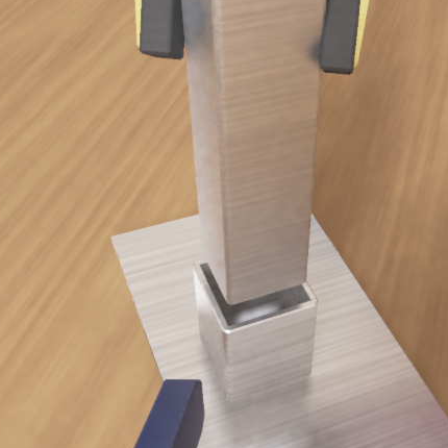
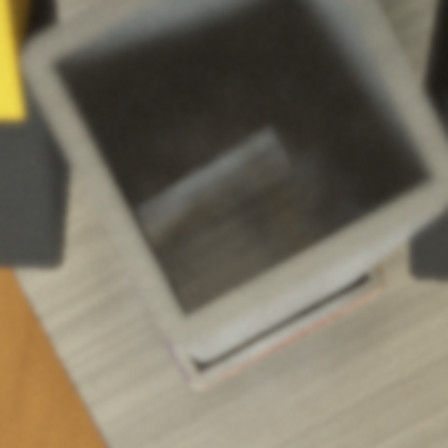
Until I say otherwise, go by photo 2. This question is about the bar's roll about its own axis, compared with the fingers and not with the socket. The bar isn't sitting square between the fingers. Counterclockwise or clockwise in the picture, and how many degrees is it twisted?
Counterclockwise, 30°
